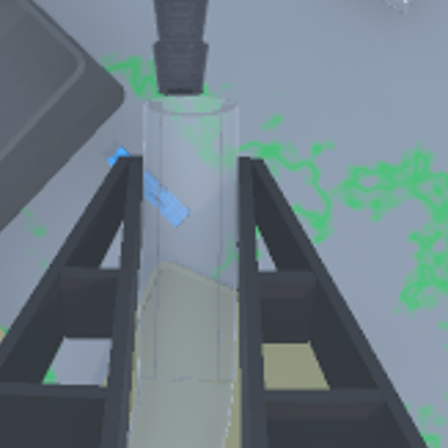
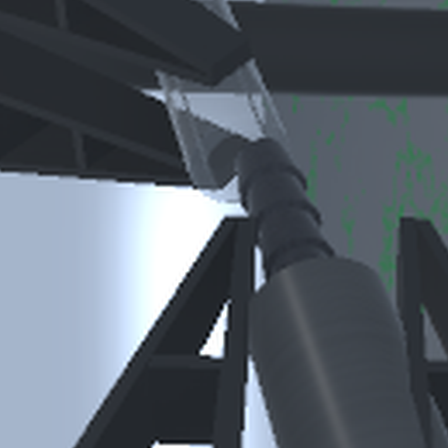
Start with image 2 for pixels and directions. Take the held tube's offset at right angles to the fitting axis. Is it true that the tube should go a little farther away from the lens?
No
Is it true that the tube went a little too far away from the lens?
Yes
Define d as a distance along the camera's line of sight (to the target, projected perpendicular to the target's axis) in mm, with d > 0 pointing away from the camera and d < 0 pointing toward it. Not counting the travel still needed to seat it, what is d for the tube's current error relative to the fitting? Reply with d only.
1
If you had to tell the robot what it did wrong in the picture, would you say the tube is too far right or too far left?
I'd say it's too far left.
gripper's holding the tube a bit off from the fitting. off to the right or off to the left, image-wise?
to the left
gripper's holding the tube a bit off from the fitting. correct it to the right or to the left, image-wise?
to the right
